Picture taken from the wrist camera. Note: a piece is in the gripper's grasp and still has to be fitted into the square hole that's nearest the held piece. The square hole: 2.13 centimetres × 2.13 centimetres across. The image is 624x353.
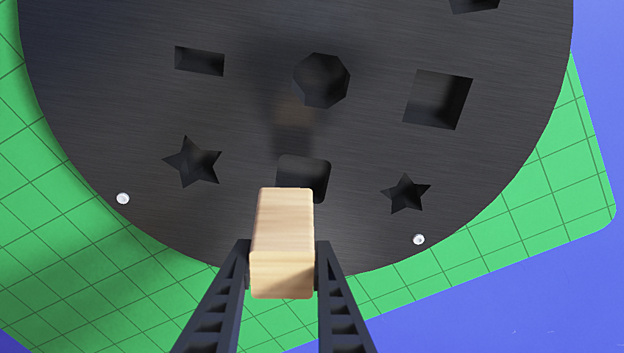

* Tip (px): (285,210)
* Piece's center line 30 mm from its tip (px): (282,266)
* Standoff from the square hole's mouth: 25.6 mm
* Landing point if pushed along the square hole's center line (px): (288,173)
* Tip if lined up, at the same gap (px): (300,216)

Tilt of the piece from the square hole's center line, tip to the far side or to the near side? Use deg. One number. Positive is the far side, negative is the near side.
0

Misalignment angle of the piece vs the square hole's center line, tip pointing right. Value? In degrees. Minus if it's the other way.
-1

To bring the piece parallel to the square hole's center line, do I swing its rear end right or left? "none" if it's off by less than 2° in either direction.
none

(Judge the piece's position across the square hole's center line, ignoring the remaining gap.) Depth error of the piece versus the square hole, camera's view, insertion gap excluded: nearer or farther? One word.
nearer

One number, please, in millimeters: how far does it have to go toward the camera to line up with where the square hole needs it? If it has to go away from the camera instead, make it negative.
-2.6 mm

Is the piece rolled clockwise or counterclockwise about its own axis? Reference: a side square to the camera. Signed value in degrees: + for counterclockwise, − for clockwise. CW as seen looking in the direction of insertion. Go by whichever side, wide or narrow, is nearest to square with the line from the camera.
2

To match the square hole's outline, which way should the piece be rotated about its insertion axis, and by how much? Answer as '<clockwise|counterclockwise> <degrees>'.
clockwise 8

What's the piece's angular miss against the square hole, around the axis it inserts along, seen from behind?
8 degrees counterclockwise
